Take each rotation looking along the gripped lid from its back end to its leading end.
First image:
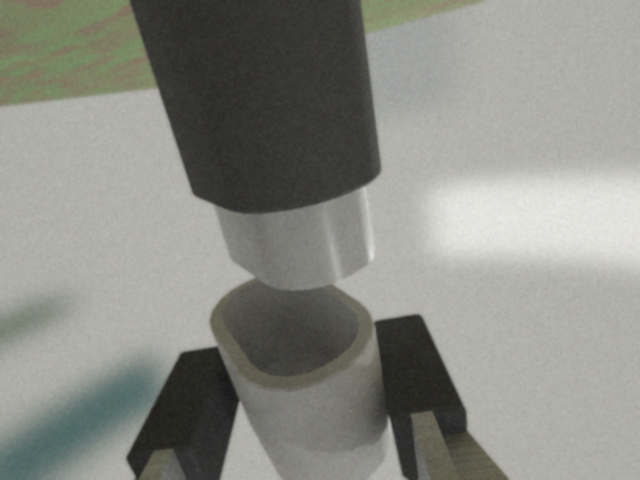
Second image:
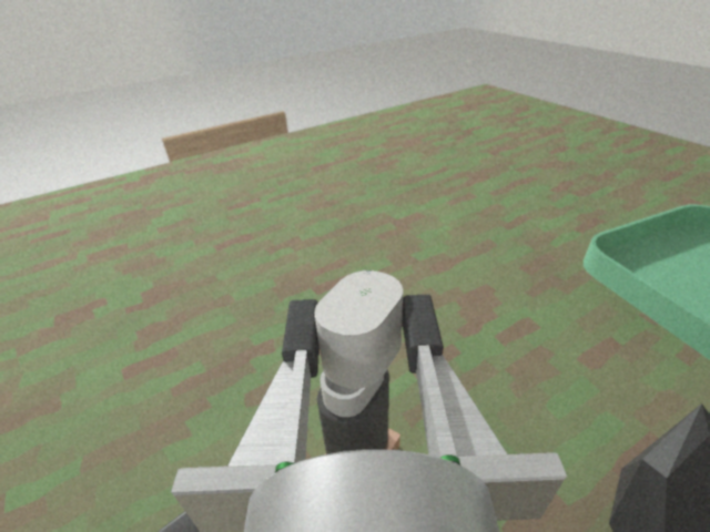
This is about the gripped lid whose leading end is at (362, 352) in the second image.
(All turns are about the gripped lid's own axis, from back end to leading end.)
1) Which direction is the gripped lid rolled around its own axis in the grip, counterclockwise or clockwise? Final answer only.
clockwise
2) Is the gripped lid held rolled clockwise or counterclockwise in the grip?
clockwise
